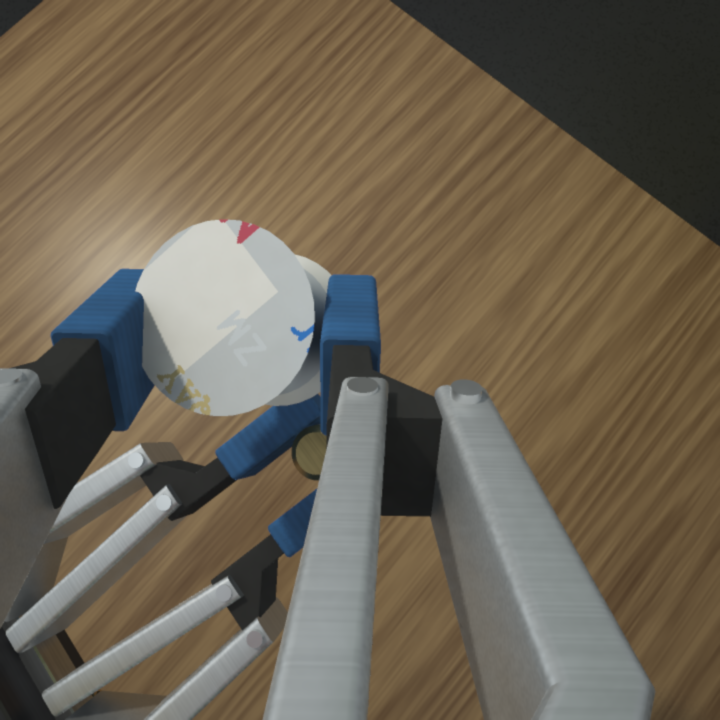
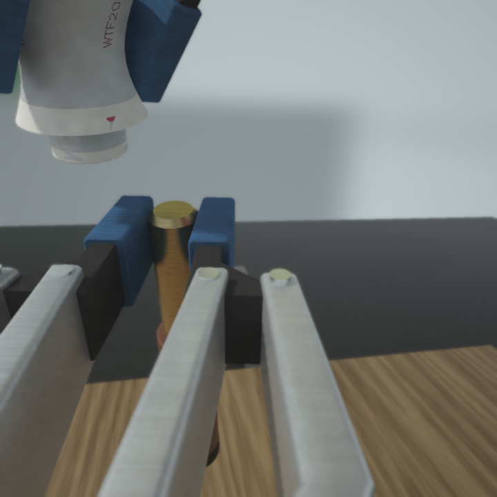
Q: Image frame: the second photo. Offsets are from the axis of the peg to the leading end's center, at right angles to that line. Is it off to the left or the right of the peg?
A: left
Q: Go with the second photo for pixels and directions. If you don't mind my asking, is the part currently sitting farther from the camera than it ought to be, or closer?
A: farther
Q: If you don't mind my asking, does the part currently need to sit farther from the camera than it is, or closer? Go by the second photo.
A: closer
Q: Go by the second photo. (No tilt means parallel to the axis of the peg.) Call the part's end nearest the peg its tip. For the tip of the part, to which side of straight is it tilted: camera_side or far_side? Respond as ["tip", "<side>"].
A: ["tip", "far_side"]
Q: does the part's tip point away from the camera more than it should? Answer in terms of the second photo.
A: yes
